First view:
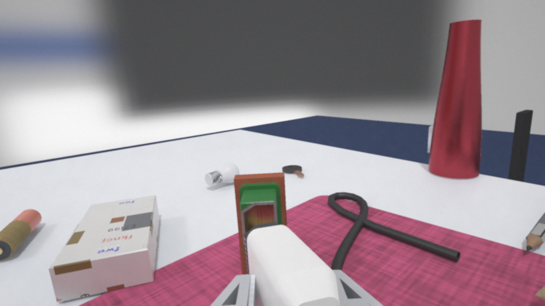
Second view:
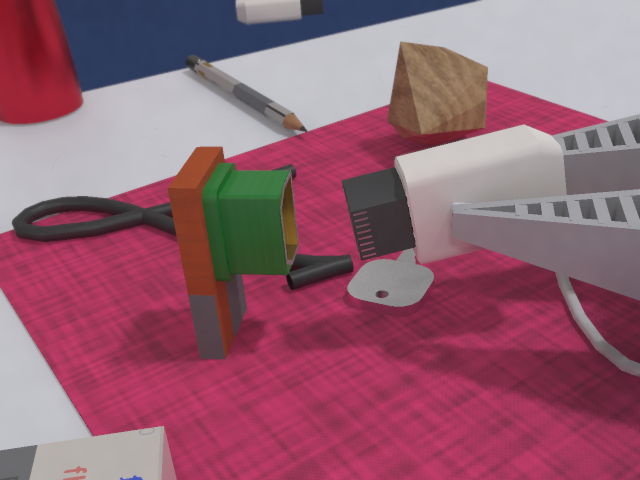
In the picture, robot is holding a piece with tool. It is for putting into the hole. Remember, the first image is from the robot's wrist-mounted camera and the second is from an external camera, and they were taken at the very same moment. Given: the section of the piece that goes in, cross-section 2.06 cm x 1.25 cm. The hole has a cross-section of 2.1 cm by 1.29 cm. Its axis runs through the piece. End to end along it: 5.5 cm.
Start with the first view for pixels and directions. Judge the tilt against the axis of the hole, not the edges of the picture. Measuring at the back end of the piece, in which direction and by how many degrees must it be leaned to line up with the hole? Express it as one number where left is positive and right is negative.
+14°
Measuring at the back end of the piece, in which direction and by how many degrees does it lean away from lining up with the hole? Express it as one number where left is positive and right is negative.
-14°
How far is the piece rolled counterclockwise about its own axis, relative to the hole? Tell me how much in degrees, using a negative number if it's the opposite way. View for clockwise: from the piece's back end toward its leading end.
0
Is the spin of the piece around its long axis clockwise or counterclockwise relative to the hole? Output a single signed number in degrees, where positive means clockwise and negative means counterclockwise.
0
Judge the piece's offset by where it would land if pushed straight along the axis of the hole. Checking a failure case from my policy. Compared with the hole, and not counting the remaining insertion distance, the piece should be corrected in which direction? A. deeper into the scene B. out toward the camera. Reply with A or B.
B
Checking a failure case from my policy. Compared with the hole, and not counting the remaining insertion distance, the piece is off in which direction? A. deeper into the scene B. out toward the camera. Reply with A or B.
A
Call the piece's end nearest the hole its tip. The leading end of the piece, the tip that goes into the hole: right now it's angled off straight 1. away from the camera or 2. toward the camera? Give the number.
1
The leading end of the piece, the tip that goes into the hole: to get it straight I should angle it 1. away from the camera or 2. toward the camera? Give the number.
2
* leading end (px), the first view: (261, 250)
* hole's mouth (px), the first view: (259, 227)
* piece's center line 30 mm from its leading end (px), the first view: (284, 287)
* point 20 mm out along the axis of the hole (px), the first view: (257, 252)
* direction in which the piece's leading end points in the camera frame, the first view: [-0.26, -0.07, 0.96]
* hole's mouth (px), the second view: (289, 222)
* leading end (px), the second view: (352, 225)
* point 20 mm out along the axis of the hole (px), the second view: (365, 223)
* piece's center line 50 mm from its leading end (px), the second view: (540, 178)
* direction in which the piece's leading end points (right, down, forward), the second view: [-0.97, 0.24, 0.02]
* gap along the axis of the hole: 16.5 mm
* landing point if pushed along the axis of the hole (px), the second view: (290, 224)
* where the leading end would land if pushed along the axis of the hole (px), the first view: (262, 229)
